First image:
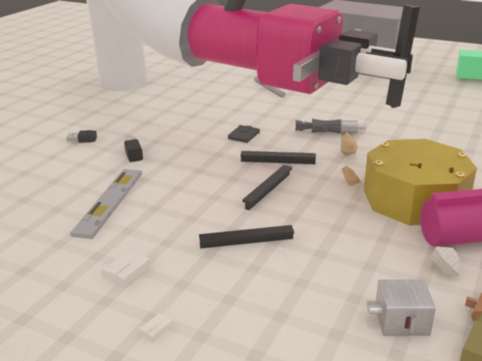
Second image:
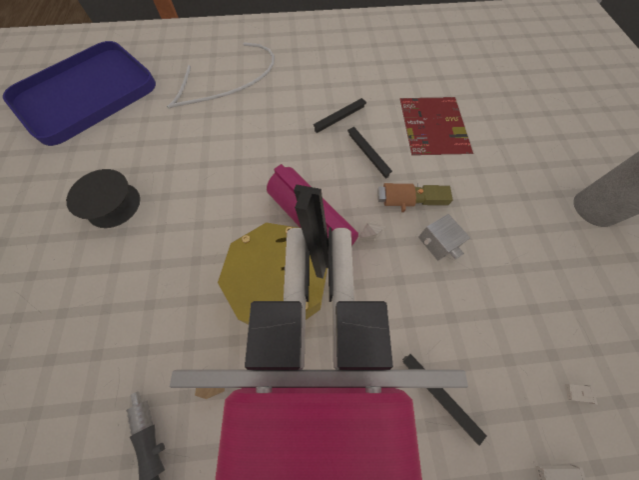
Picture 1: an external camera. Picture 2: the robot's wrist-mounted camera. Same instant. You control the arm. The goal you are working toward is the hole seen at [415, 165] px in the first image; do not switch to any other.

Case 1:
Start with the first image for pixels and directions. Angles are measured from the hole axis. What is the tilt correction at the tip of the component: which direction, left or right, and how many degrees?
Right, 4°
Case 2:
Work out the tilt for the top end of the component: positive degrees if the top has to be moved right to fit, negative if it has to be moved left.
-4°
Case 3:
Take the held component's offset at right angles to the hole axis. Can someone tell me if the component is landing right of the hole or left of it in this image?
It's landing left of it.
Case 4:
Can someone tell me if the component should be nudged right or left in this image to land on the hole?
It should be nudged right.
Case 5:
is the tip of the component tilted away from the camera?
no
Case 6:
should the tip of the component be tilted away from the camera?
yes
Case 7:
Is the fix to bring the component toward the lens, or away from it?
Away from the lens, 20.7 mm.
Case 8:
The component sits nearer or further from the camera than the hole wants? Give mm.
Nearer, 20.7 mm.
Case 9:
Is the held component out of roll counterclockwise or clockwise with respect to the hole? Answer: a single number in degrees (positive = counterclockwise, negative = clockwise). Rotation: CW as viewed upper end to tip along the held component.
-28
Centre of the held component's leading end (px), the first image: (391, 105)
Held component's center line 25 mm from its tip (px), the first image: (398, 72)
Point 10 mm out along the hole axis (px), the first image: (417, 154)
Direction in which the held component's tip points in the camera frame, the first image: [-0.06, 0.90, 0.44]
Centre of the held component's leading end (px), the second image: (322, 270)
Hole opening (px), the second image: (287, 271)
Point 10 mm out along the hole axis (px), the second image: (286, 267)
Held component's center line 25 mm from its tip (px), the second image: (317, 253)
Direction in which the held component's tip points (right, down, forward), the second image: [0.09, 0.44, 0.90]
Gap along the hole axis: 57.4 mm
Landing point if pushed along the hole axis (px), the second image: (321, 293)
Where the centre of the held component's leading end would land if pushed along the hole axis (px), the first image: (384, 173)
